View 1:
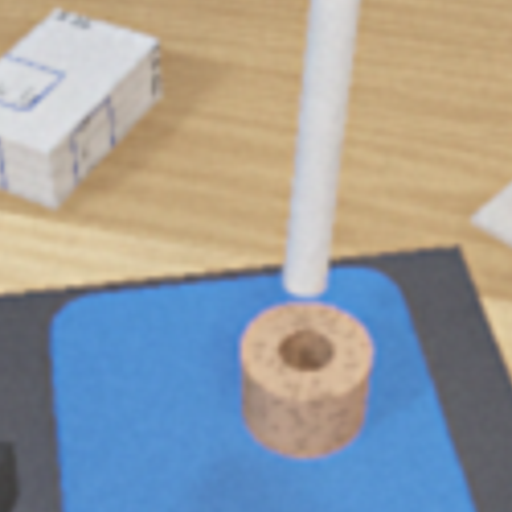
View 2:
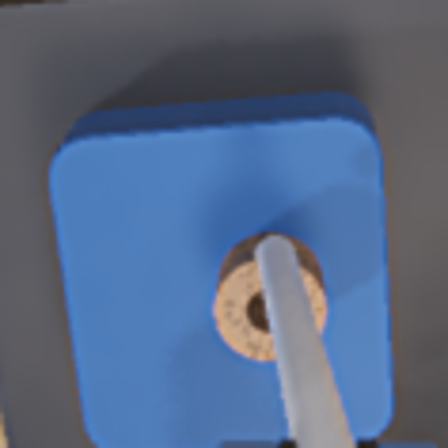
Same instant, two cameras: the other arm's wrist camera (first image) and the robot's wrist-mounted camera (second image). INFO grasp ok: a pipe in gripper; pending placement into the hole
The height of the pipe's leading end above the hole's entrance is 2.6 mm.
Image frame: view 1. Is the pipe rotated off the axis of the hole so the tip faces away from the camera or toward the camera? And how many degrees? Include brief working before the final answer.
If it were straight, the pipe would be seen about 45° from end-on
It's seen about 52° from end-on
Its back end leans 52 - 45 = 7° away from the camera, so its tip points toward the camera
Answer: Toward, 7 deg
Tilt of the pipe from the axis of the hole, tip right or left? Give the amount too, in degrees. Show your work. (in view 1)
Tip at [304, 282]
50 mm back along its center line: [333, 15]
If it were straight, that would be at [318, 35]
The difference has a component of 14.7 px right
At about 6.82 px/mm, that's 14.7 / 6.82 = 2.2 mm
Its back end leans asin(2.2 / 50) = 3° that way, so its tip points left
Answer: Left, 3 deg
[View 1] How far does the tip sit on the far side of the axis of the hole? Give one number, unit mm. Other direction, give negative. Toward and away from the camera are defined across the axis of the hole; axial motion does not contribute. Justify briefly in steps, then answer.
View 1: tip at [304, 282], hole at [306, 349]
View 2: tip at [275, 253], hole at [270, 311]
Let g be the gap along the axis, d the offset away from view 1's camera, and s the offset to the right in view 1
s ≈ -1.0 mm
In view 1 it looks 11.2 mm out along the axis: 0.67 g + 0.74 d = 11.2
In view 2 it looks -10.8 mm out along the axis: 0.4 g - 0.91 d + 0.13 s = -10.8
Solving: g = 2.5 mm, d = 12.8 mm
Answer: 12.8
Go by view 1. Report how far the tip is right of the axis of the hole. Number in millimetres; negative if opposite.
-1.0
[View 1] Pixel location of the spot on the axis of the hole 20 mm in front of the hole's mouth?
[311, 261]
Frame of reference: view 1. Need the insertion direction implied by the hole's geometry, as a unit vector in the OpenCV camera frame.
[-0.06, 0.74, 0.66]
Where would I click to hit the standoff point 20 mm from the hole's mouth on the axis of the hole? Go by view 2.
[269, 355]
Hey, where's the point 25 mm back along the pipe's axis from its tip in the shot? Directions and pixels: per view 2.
[284, 289]
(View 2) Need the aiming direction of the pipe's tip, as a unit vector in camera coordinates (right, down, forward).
[0.00, -0.26, 0.96]
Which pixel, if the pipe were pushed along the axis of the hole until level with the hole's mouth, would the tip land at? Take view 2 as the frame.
[275, 248]
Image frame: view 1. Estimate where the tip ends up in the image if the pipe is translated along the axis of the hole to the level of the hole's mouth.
[304, 293]
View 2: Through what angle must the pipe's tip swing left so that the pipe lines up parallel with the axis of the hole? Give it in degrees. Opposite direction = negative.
-4
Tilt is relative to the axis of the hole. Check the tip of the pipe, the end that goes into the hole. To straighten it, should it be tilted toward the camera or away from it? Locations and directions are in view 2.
Toward the camera
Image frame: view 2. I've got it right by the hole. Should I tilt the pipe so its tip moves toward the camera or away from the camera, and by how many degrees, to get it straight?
Tip toward the camera, 7°
